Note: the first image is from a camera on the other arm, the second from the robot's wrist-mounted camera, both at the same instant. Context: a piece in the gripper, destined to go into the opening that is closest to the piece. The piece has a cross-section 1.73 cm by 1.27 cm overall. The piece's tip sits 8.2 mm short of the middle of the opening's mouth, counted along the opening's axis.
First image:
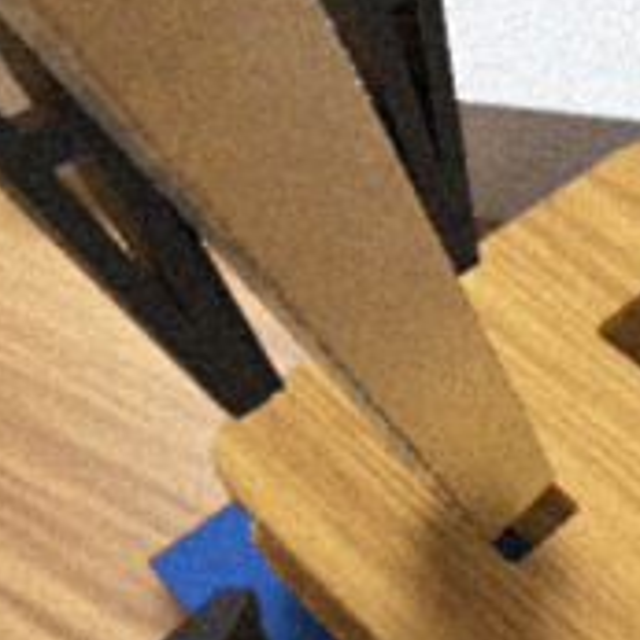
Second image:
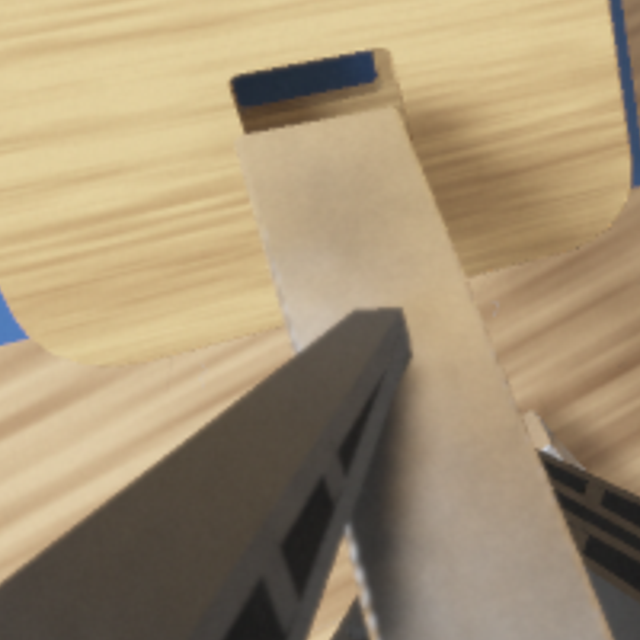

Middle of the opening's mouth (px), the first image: (503,496)
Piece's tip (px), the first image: (480,469)
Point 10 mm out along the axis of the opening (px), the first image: (502,457)
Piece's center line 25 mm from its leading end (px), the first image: (421,385)
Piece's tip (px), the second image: (327,163)
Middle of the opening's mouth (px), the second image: (325,114)
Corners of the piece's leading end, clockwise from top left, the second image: (231,135), (397,104), (412,188), (258,221)
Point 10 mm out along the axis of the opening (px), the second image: (338,145)
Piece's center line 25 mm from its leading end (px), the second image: (378,314)
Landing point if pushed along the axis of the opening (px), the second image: (317,137)
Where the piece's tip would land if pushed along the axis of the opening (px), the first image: (482,500)
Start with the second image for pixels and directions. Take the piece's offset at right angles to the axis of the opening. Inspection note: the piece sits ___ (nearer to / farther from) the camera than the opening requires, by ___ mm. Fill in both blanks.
Farther from, 2.4 mm
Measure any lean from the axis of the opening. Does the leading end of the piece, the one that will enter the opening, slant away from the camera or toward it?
toward
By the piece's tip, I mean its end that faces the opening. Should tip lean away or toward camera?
away
